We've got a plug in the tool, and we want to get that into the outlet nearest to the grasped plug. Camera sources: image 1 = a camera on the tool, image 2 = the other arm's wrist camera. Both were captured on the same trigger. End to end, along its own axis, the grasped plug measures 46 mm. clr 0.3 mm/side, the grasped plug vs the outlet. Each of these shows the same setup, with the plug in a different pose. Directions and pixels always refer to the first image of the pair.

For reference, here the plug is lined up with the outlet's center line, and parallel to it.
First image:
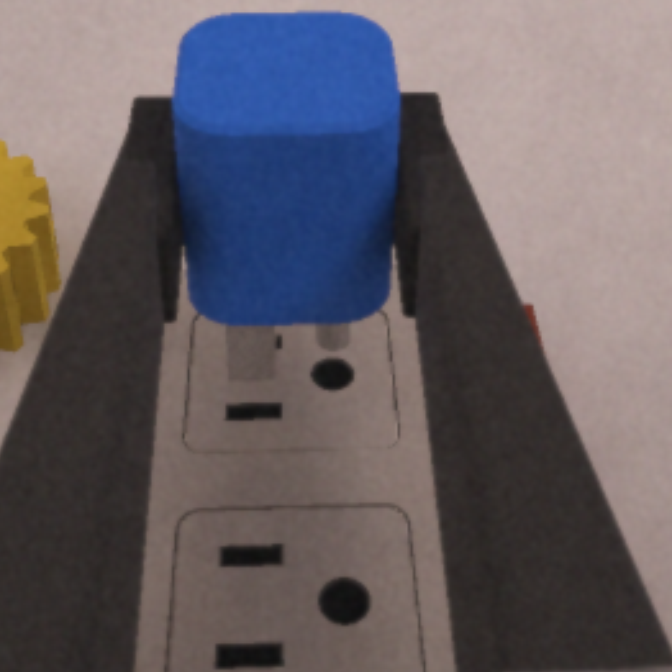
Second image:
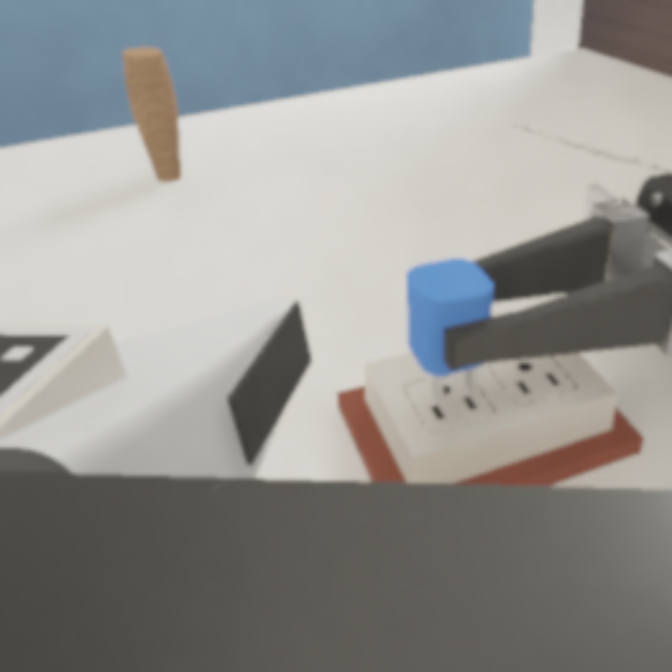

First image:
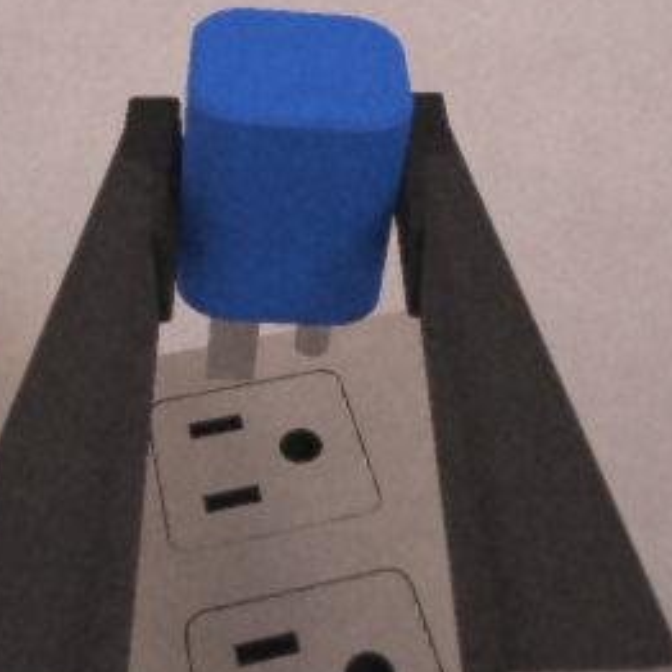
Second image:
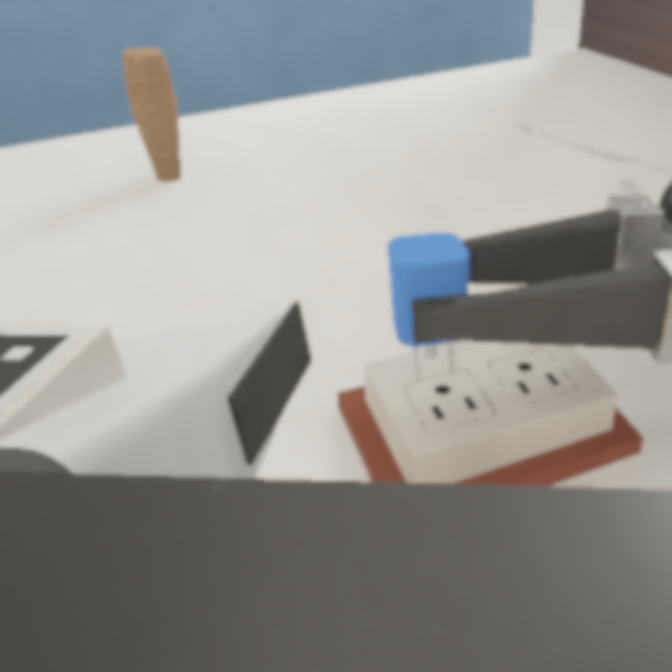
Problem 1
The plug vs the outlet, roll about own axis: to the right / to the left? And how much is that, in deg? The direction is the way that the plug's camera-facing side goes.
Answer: 12° left
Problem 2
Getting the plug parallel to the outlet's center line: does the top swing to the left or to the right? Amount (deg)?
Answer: 6° left
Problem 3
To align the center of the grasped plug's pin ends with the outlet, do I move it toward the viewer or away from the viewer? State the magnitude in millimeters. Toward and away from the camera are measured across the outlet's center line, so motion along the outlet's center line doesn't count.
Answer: 5.5 mm toward

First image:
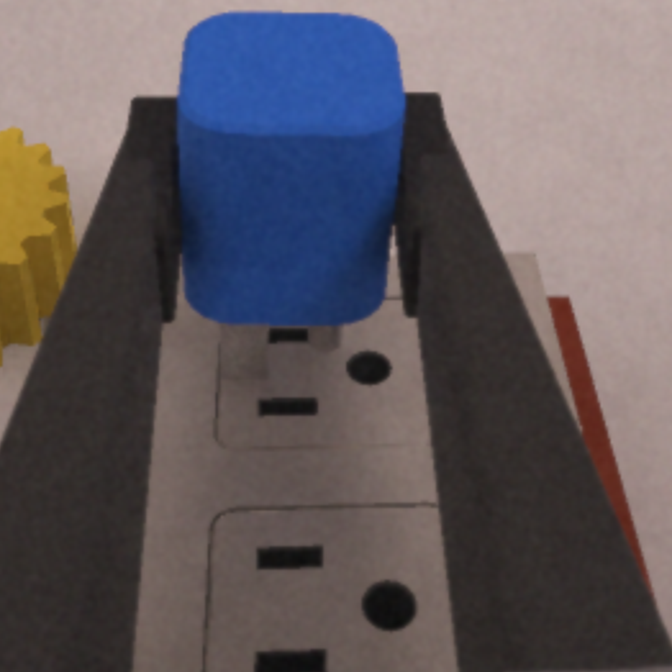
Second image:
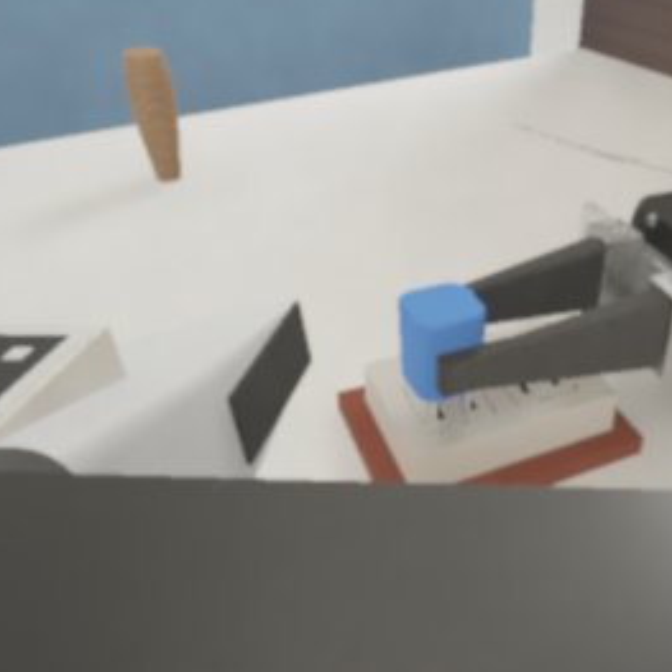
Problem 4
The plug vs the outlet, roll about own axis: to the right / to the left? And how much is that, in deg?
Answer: 0°
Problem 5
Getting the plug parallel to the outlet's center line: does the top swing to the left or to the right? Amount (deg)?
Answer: 2° left
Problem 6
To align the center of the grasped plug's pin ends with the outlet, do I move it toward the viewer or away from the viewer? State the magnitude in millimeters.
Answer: 4.5 mm toward

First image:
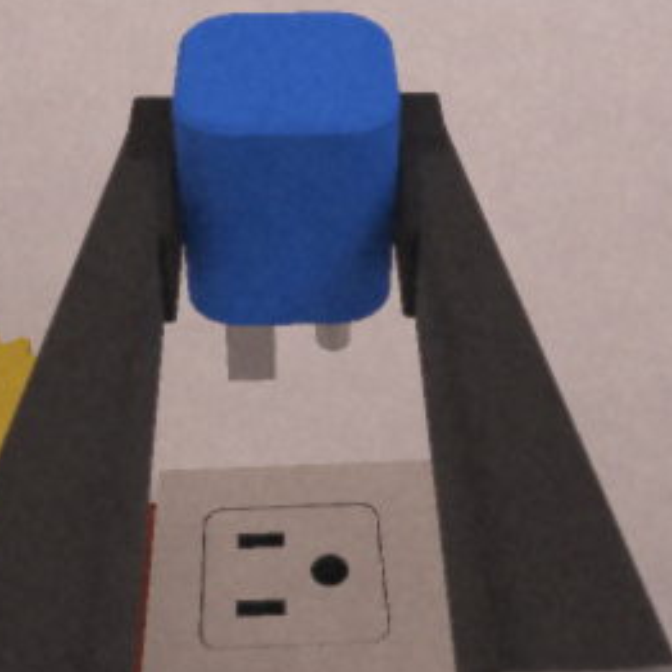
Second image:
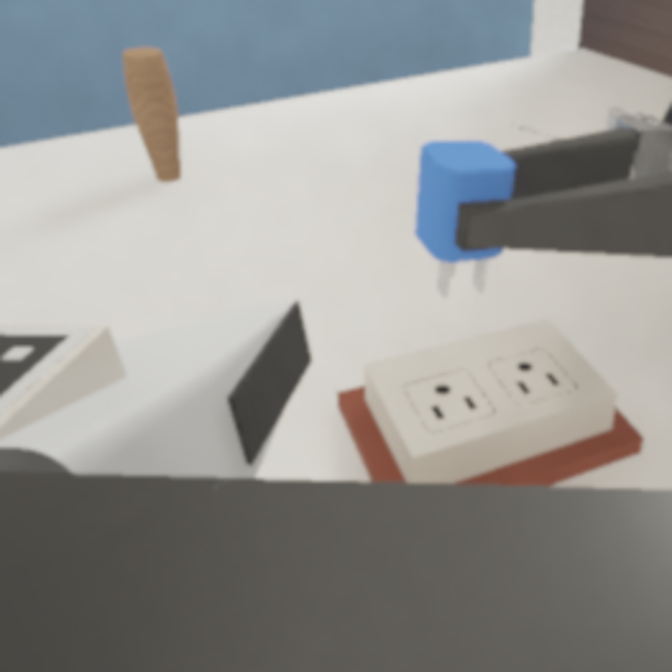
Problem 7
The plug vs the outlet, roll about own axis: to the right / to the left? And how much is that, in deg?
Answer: 1° left
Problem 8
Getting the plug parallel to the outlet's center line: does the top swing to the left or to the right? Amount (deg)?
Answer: 0°
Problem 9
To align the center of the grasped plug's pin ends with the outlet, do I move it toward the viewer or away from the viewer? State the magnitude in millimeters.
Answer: 1.8 mm away

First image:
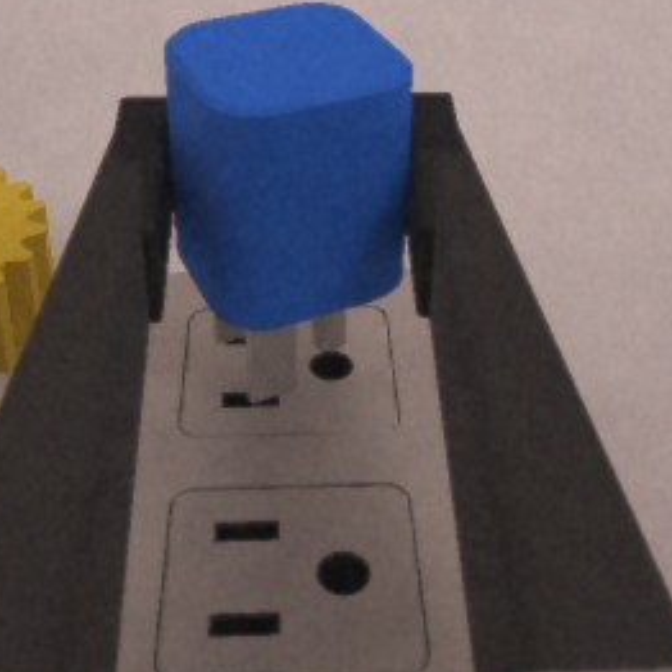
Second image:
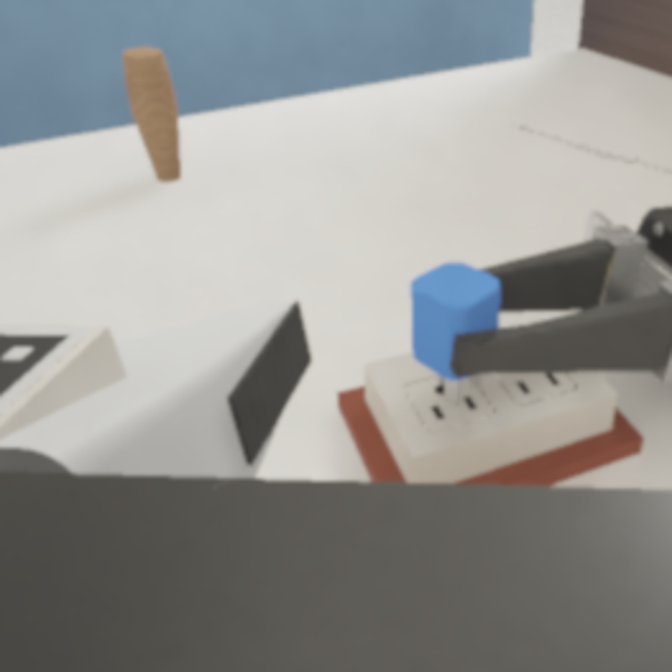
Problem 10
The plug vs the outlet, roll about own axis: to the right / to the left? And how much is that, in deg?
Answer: 23° right
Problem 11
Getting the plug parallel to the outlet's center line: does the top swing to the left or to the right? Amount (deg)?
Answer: 0°
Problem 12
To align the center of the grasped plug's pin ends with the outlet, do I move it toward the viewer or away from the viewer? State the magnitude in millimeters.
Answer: 2.4 mm away

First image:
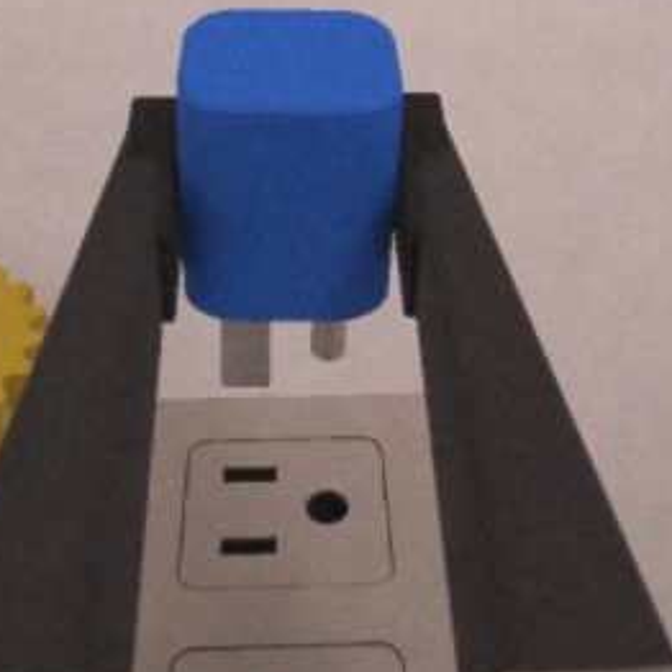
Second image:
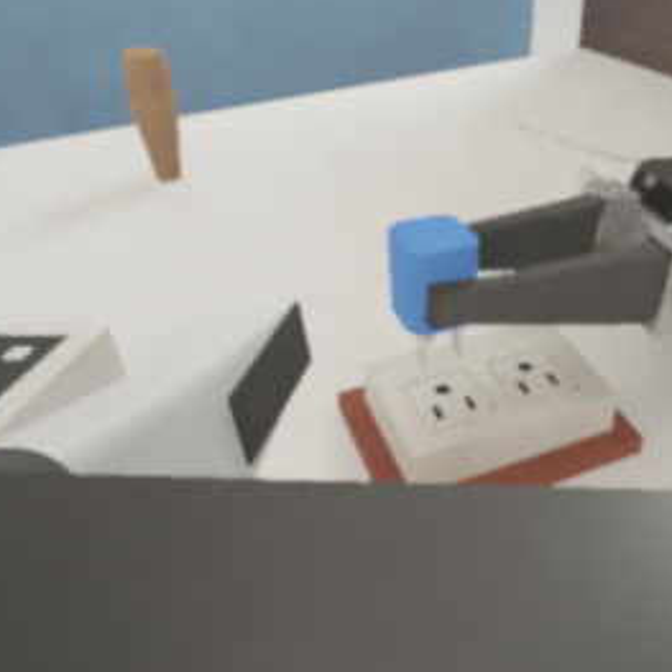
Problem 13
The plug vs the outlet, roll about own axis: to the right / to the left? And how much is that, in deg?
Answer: 0°
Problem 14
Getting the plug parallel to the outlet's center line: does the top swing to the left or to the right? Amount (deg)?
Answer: 2° left
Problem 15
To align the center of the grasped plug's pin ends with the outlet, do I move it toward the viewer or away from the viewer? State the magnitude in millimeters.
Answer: 5.5 mm toward
